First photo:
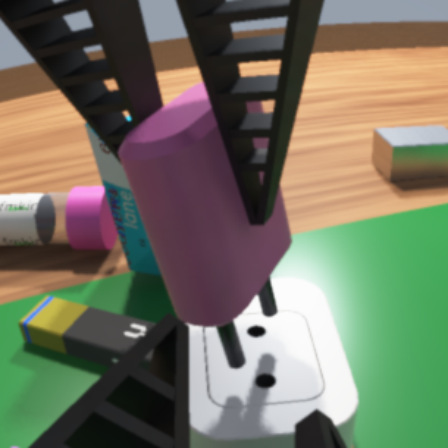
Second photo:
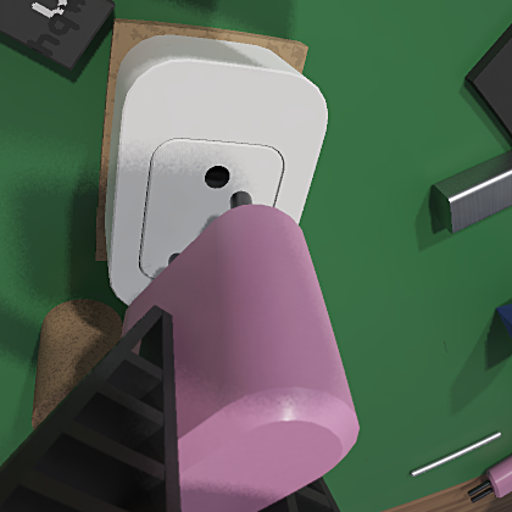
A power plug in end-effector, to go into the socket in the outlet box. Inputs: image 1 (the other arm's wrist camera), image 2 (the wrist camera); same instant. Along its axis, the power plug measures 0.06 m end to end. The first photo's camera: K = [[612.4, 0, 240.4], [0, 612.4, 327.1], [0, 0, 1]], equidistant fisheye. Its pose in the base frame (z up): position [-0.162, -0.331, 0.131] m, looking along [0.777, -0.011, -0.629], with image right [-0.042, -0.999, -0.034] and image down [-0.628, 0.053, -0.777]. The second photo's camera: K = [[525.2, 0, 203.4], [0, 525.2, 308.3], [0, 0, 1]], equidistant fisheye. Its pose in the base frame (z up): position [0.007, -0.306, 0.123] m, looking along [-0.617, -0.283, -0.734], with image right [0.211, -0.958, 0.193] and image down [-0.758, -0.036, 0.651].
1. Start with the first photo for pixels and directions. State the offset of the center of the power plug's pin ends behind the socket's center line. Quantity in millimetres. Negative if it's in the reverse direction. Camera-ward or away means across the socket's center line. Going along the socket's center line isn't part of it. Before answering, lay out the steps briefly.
The first photo: leading end at [254, 337], socket at [260, 354]
The second photo: leading end at [208, 230], socket at [209, 216]
Let g be the gap along the axis, d the offset away from the first photo's camera, and s the offset to the right in the first photo
s ≈ -1.4 mm
In the first photo it looks 4.2 mm out along the axis: 0.75 g + 0.66 d = 4.2
In the second photo it looks 2.6 mm out along the axis: 0.55 g - 0.69 d + 0.46 s = 2.6
Solving: g = 5.7 mm, d = -0.1 mm
Answer: -0.1
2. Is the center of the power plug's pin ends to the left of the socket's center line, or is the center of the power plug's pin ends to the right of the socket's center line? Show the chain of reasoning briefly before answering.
Leading end at [254, 337], socket at [260, 354]
Gap along the axis ≈ 5.7 mm
Pushed straight in, it lands at [255, 355]
Its miss has a component of 5.6 px to the left
Scale that way ≈ 3.98 px/mm
Offset = 5.6 / 3.98 = 1.4 mm
Answer: left
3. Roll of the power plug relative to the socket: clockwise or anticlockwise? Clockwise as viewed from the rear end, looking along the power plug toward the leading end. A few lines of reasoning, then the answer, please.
Across its leading end, its midline runs from [247, 336] to [262, 339]
Matched to the socket, that would run from [246, 339] to [263, 335]
So it's rolled about 32° clockwise
Answer: clockwise
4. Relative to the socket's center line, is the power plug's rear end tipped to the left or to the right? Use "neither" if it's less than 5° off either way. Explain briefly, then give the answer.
Leading end at [254, 337]
50 mm back along its center line: [202, 152]
If it were straight, that would be at [249, 145]
The difference has a component of 47.3 px to the left
At about 4.99 px/mm, that's 47.3 / 4.99 = 9.5 mm
Its rear end leans asin(9.5 / 50) = 11° that way, so its leading end points to the right
Answer: left
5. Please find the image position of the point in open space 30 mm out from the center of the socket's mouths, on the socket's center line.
[258, 253]
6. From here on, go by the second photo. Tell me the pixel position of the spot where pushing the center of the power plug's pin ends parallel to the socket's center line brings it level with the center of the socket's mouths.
[203, 216]
